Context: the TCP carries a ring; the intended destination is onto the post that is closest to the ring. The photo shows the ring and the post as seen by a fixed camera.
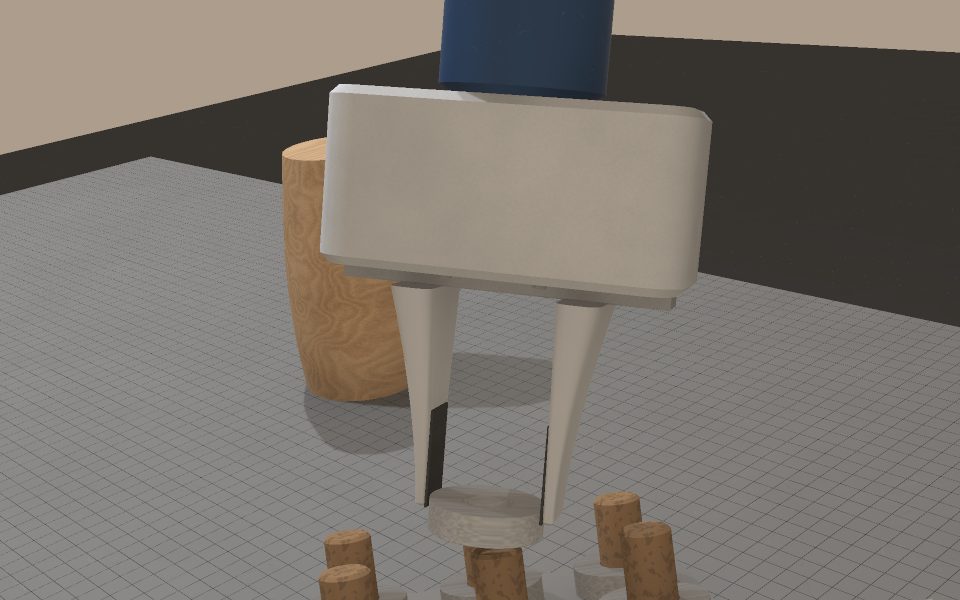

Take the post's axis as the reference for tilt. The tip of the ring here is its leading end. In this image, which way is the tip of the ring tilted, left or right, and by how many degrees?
Left, 11 degrees
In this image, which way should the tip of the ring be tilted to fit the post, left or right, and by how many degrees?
Right, 11 degrees
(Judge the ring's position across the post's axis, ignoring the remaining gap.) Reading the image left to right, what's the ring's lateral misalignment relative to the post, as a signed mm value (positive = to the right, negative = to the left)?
-3.0 mm
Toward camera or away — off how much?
3.1 mm toward the camera.
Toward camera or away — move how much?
3.1 mm away from the camera.
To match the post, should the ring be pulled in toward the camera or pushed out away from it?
Pushed out
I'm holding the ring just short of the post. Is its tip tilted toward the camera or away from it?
Away from the camera.
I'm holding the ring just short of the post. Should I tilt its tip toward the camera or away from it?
Toward the camera.
